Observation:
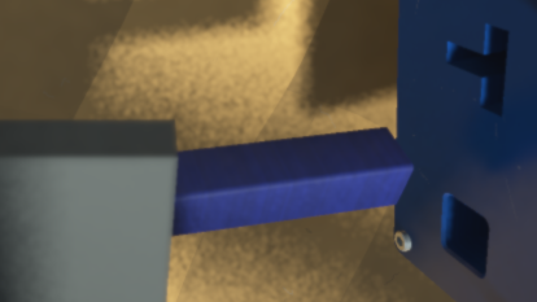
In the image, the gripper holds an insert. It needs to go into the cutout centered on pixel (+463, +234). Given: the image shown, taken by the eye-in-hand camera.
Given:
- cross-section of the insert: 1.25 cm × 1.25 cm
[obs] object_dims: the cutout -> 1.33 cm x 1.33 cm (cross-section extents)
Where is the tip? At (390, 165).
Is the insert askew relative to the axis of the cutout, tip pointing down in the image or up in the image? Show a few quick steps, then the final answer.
Tip at (390, 165)
30 mm back along its center line: (257, 183)
If it were straight, that would be at (257, 195)
The difference has a component of 12.2 px up in the image
At about 4.93 px/mm, that's 12.2 / 4.93 = 2.5 mm
Its tail end leans asin(2.5 / 30) = 5° that way, so its tip points down in the image
=> down
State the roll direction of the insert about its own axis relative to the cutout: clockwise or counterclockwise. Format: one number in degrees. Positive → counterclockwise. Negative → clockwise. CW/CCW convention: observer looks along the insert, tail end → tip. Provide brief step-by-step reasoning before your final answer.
Across its tip, its midline runs from (376, 145) to (404, 187)
Matched to the cutout, that would run from (374, 154) to (407, 177)
So it's rolled about 23° clockwise
=> -23
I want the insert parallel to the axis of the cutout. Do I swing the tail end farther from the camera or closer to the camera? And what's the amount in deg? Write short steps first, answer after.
If it were straight, the insert would be seen about 61° from end-on
It's seen about 59° from end-on
Its tail end leans 61 - 59 = 2° closer to the camera, so its tip points farther from the camera
=> 2° farther
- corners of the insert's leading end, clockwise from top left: (385, 124), (414, 166), (394, 207), (367, 164)
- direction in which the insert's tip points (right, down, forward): [0.97, -0.11, 0.20]
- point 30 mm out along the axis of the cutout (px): (332, 267)
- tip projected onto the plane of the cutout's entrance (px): (438, 154)
